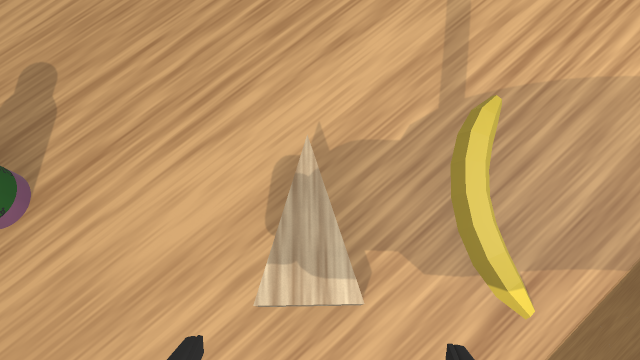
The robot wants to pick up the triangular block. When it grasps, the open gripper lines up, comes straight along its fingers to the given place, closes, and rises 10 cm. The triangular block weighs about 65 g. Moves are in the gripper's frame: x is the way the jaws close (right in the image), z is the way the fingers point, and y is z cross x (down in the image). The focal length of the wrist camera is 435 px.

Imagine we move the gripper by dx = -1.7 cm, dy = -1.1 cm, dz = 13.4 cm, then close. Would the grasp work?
Yes

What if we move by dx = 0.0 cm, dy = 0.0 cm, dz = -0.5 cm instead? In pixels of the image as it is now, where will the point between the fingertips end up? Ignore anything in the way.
[323, 355]

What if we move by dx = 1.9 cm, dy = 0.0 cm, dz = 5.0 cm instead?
[362, 283]
